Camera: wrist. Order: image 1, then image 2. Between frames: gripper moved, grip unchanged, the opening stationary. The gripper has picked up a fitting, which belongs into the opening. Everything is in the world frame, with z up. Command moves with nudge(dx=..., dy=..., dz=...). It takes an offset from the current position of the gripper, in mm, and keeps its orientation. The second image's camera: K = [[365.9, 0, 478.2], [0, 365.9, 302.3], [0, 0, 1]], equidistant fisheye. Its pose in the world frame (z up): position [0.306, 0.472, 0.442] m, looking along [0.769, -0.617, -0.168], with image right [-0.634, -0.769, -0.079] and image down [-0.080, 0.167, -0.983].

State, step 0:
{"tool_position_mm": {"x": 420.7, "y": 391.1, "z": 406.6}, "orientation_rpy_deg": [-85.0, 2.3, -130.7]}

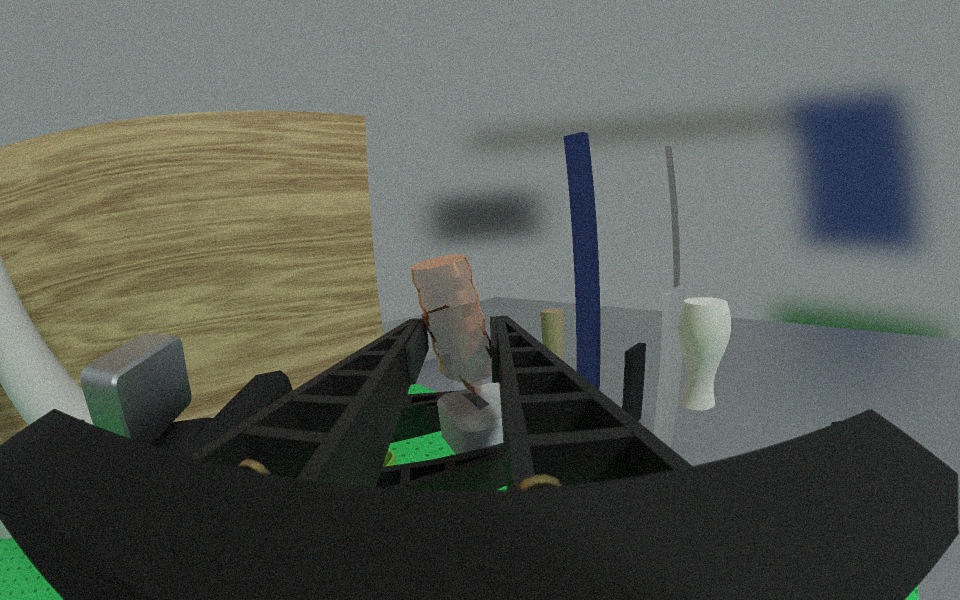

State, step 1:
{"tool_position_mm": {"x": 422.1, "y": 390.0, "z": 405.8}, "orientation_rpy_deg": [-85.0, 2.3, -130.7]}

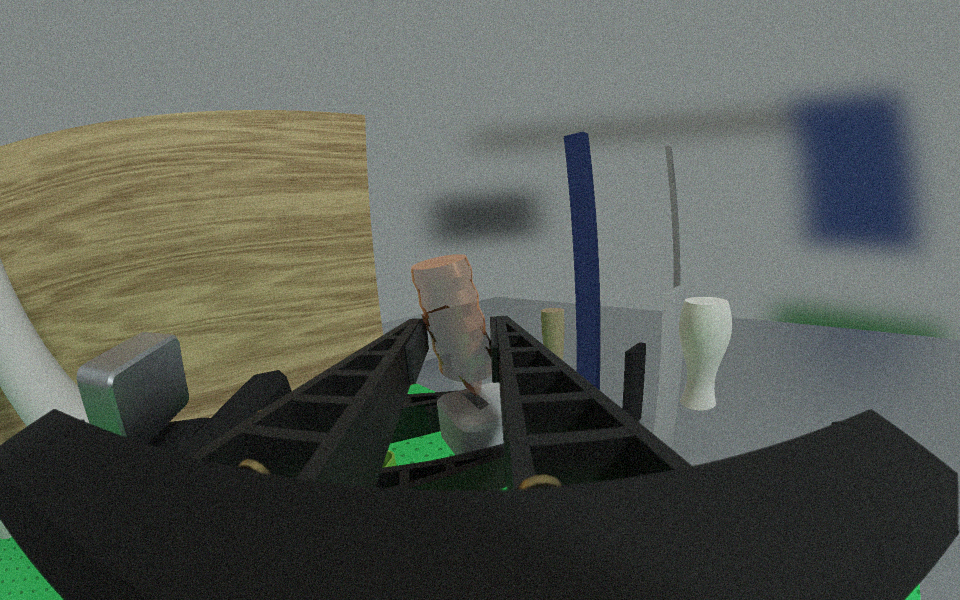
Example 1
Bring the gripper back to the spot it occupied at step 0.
nudge(dx=-1.4, dy=1.1, dz=0.8)
